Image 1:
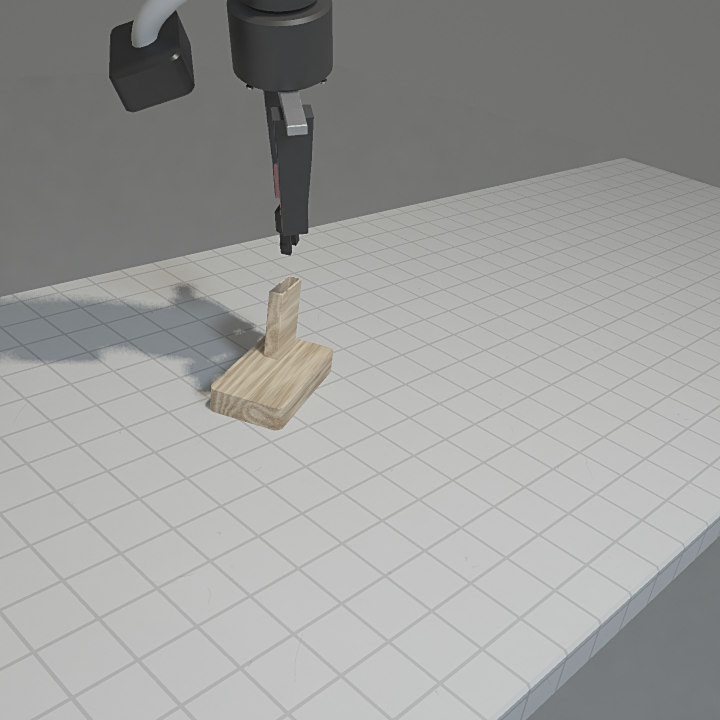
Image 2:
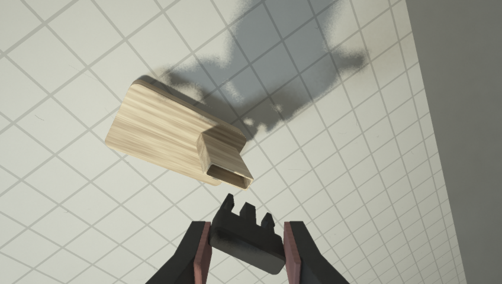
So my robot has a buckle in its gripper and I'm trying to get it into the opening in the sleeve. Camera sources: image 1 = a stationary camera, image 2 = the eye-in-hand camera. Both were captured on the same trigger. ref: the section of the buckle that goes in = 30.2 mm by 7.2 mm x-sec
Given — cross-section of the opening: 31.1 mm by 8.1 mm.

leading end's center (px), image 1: (292, 242)
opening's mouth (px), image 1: (285, 284)
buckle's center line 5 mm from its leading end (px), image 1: (292, 236)
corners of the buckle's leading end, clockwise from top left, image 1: (295, 230), (304, 232), (290, 255), (280, 253)
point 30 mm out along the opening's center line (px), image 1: (289, 244)
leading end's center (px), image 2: (247, 208)
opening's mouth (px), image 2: (229, 177)
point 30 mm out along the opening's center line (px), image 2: (241, 205)
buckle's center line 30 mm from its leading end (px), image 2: (247, 242)
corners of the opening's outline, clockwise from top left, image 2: (211, 163), (252, 180), (245, 189), (205, 174)
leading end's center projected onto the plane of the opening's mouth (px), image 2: (234, 180)
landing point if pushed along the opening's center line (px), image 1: (289, 282)
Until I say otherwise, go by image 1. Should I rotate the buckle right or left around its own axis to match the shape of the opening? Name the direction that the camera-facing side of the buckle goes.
left
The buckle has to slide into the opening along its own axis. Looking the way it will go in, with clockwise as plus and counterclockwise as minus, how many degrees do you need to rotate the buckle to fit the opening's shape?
+2°
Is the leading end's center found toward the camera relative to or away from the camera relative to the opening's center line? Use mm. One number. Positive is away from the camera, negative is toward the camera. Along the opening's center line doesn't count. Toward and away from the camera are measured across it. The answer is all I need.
+3.9
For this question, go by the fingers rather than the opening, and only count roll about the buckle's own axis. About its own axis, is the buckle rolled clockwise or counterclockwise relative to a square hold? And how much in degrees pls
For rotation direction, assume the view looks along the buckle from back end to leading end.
clockwise, 29°
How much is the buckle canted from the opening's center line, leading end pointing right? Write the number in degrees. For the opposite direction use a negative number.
+7
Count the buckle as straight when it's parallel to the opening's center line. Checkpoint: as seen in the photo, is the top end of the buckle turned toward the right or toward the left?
left
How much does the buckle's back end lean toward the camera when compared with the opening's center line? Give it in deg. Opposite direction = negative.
+18
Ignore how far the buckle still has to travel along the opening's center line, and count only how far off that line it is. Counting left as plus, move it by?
2.2 mm
